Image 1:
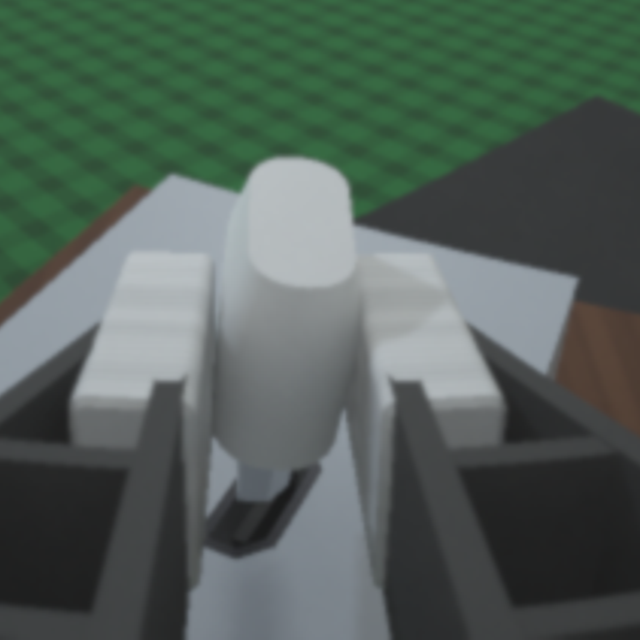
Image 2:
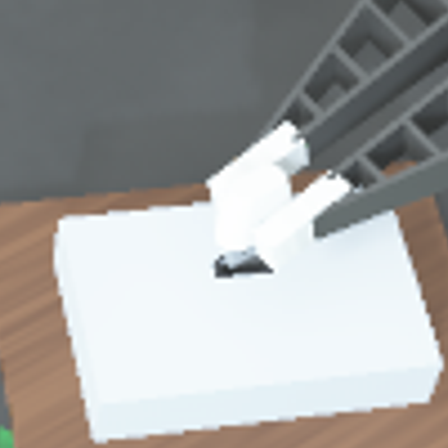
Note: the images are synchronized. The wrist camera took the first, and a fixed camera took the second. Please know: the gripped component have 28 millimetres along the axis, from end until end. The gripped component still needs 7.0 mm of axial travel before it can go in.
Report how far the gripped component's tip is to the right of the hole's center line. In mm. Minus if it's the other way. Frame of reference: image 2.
-0.2
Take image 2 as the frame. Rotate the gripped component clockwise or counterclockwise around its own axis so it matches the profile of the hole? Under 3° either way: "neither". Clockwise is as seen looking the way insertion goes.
clockwise
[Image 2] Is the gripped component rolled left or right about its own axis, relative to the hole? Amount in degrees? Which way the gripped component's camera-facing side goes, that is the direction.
right, 26°
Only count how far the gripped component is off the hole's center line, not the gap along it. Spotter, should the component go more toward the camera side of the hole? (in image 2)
No
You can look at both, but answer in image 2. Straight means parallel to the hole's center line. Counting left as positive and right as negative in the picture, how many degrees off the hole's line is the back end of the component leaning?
3°
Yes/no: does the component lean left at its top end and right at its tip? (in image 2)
yes
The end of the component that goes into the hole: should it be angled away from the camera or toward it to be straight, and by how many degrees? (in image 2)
Away from the camera, 6°
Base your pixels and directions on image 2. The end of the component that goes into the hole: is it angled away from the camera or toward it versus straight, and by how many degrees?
Toward the camera, 6°
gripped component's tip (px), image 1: (262, 443)
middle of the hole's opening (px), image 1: (265, 495)
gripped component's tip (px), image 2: (245, 251)
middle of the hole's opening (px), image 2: (243, 264)
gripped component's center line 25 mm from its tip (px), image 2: (257, 189)
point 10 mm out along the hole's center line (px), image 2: (248, 243)
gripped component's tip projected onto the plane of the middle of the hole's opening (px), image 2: (242, 266)
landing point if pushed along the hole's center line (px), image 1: (261, 489)
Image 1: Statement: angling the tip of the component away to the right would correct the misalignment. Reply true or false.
true
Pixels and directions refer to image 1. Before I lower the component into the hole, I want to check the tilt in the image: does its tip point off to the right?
No
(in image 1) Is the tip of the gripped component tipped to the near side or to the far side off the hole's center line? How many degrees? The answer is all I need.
far side, 3°
